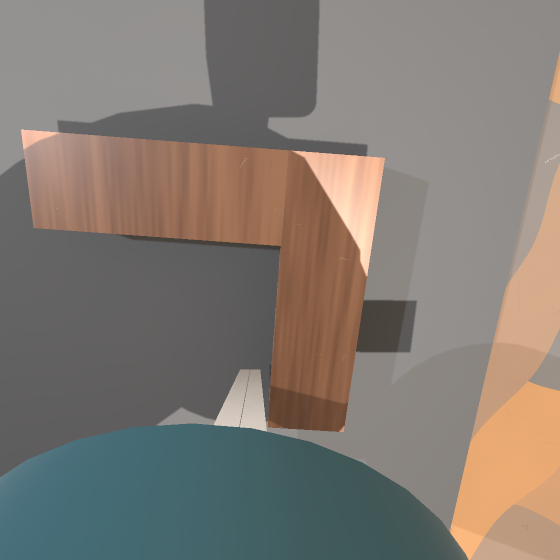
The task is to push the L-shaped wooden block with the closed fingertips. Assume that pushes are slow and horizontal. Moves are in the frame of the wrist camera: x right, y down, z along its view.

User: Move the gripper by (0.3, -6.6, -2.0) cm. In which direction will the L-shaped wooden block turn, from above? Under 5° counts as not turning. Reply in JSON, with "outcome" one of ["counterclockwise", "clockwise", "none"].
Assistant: {"outcome": "none"}

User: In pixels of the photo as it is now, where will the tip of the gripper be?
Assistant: (254, 173)
